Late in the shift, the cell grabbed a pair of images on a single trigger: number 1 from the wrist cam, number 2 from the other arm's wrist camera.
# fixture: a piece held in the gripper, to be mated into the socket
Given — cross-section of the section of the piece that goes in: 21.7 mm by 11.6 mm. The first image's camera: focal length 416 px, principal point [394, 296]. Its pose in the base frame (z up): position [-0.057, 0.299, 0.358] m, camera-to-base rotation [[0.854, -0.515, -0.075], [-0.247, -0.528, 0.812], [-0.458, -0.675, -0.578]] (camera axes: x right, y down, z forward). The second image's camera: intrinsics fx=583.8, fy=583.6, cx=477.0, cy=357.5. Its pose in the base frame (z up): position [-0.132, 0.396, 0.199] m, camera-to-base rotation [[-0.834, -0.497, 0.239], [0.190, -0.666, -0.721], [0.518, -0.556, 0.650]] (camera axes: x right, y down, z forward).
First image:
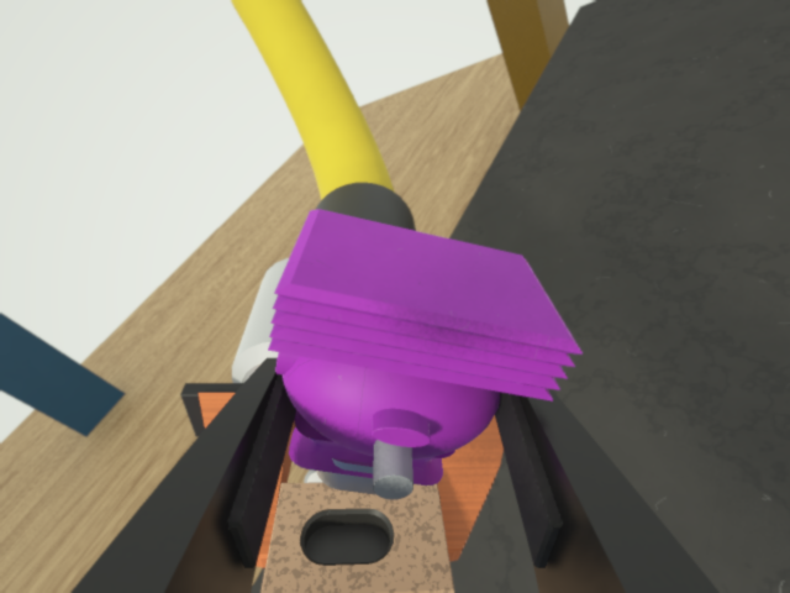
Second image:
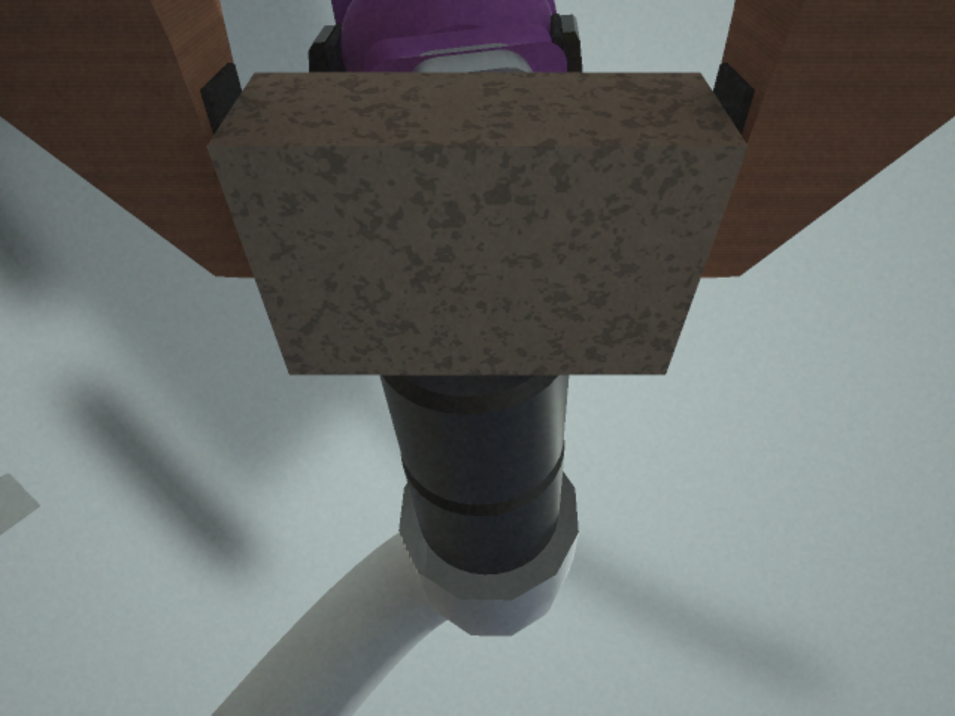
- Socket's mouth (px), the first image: [347, 535]
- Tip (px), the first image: [362, 470]
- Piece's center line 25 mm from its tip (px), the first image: [388, 391]
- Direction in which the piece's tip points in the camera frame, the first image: [-0.24, 0.82, 0.52]
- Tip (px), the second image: [476, 107]
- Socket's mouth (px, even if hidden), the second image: [503, 202]
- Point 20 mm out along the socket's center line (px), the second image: [498, 126]
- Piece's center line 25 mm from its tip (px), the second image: [452, 50]
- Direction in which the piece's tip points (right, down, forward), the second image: [0.18, 0.71, -0.68]
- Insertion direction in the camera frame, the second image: [0.00, 0.73, -0.68]
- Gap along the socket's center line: 29 mm
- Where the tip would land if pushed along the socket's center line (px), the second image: [476, 211]
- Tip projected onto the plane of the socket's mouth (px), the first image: [360, 539]
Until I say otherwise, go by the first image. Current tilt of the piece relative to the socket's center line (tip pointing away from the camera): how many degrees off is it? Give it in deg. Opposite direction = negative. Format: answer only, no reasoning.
1
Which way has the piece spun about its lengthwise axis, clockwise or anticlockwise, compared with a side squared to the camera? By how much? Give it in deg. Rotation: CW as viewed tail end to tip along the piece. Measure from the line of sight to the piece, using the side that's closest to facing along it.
13° anticlockwise
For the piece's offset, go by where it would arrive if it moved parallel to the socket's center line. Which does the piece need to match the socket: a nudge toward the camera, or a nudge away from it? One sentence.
It needs a nudge away from the camera.
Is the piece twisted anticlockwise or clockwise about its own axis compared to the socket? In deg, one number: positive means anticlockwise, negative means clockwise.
-3
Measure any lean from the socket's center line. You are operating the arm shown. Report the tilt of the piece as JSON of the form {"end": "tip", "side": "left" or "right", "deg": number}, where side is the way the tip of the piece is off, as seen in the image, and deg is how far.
{"end": "tip", "side": "left", "deg": 10}
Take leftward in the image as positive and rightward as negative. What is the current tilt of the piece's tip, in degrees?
10°
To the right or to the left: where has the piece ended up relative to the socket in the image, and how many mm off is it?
To the right, 3 mm
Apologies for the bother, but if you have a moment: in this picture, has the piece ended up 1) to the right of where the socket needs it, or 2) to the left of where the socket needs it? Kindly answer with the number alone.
1
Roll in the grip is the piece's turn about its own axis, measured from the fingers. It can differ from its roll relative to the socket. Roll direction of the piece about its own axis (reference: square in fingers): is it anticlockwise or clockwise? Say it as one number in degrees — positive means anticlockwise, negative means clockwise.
1
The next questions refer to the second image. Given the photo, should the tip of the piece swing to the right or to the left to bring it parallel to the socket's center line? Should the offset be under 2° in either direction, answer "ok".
Left
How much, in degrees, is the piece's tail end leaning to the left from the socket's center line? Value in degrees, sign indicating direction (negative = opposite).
10
